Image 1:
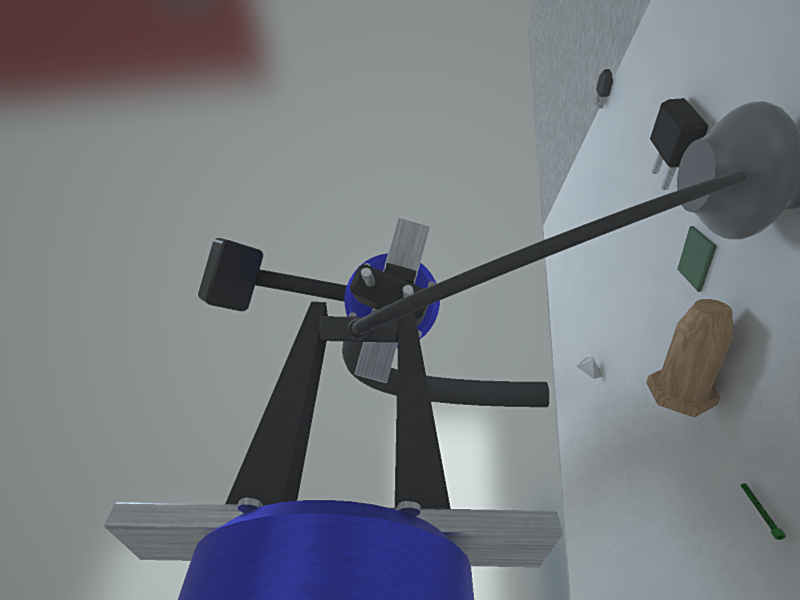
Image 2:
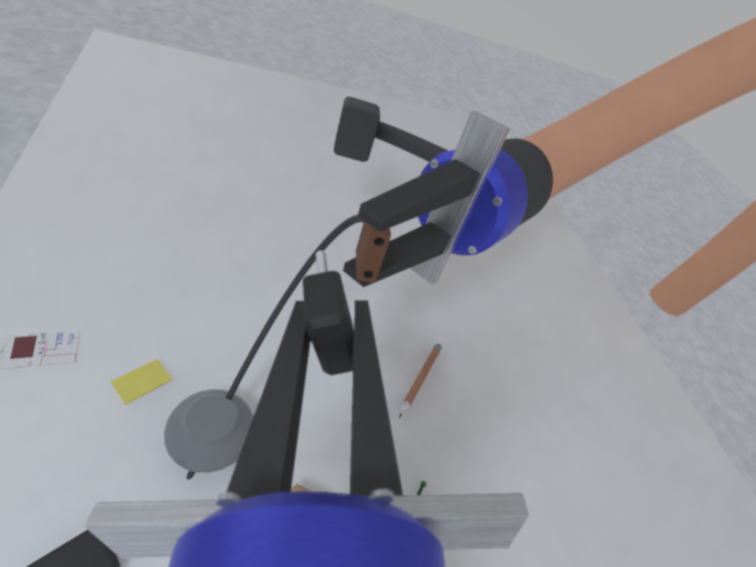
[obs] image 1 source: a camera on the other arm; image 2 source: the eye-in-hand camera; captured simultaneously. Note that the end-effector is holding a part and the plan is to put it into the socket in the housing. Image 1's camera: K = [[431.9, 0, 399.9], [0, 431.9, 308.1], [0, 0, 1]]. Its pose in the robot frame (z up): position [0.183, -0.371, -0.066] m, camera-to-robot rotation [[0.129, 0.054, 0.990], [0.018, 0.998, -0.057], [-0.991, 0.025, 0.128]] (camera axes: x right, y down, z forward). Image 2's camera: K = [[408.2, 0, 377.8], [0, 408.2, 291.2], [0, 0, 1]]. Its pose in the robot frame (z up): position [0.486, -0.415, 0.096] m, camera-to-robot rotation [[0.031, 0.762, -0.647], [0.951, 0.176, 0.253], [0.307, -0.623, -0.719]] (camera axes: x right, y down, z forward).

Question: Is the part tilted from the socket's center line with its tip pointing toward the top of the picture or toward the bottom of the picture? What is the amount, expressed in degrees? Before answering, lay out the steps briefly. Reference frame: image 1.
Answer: Tip at [386, 281]
30 mm back along its center line: [390, 295]
If it were straight, that would be at [388, 288]
The difference has a component of 6.8 px toward the bottom of the picture
At about 2.06 px/mm, that's 6.8 / 2.06 = 3.3 mm
Its back end leans asin(3.3 / 30) = 6° that way, so its tip points toward the top of the picture
So: 6 degrees up

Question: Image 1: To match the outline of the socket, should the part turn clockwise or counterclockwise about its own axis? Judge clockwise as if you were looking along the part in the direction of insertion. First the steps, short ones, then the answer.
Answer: Across its tip, its midline runs from [361, 270] to [412, 291]
Matched to the socket, that would run from [359, 280] to [414, 281]
So it's rolled about 22° counterclockwise
So: Clockwise

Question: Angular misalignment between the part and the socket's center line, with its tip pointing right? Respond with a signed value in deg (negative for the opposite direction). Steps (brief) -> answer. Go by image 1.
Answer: Tip at [386, 281]
30 mm back along its center line: [390, 295]
If it were straight, that would be at [388, 288]
The difference has a component of 2.4 px right
At about 2.07 px/mm, that's 2.4 / 2.07 = 1.2 mm
Its back end leans asin(1.2 / 30) = 2° that way, so its tip points left
So: -2

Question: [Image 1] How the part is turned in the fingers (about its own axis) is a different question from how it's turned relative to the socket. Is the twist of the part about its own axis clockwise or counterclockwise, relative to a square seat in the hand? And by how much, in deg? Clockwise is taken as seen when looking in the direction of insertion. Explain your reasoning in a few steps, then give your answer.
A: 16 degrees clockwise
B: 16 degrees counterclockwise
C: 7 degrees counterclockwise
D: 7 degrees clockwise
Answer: Across its tip, its midline runs from [361, 270] to [412, 291]
Square in the fingers, that would run from [360, 273] to [413, 288]
So it's rolled about 7° counterclockwise
So: C

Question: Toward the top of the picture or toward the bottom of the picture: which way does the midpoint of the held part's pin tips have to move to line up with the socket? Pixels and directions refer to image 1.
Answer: Down

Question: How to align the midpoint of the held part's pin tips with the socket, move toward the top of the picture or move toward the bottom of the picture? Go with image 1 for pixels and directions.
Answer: Down

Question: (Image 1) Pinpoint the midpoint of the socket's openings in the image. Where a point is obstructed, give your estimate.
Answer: [363, 329]

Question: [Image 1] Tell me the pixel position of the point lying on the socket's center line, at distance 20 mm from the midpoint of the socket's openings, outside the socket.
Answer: [367, 330]

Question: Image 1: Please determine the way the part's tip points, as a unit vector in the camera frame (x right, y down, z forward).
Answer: [-0.03, -0.17, -0.99]

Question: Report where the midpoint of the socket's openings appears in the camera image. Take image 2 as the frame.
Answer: [373, 258]

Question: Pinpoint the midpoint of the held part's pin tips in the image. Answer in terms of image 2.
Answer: [325, 269]

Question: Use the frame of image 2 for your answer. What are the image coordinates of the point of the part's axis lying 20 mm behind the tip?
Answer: [328, 301]

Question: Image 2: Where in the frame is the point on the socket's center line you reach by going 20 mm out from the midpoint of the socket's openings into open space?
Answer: [376, 287]

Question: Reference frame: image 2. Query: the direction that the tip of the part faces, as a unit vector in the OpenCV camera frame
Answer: [-0.17, -0.71, 0.68]

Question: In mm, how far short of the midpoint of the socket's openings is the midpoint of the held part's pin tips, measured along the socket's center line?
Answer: 2.3 mm

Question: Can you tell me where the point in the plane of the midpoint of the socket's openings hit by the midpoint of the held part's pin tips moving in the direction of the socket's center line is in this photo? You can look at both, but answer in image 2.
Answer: [325, 266]

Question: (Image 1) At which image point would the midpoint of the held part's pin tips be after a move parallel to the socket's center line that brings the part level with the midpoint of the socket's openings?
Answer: [386, 280]

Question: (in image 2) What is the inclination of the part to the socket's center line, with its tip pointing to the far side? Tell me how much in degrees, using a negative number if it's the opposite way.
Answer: -4

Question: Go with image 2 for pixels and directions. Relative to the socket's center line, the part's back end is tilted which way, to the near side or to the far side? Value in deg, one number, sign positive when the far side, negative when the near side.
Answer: 4
